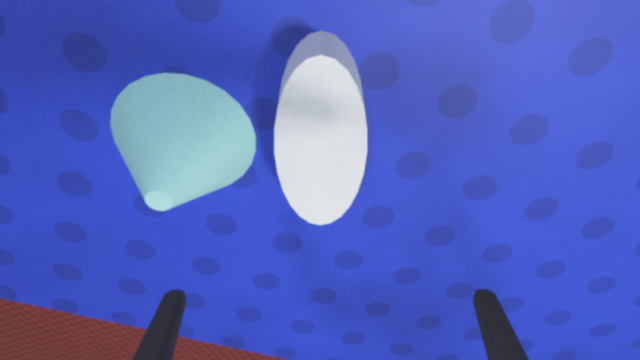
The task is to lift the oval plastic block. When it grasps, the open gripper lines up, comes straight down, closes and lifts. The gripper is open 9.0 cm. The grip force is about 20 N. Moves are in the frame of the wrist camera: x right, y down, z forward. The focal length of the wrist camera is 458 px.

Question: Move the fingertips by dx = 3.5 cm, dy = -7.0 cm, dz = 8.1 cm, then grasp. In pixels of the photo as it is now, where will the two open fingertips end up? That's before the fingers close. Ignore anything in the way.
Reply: (304, 111) and (488, 109)

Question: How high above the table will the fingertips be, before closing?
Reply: 1.0 cm

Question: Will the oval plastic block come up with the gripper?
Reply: No.
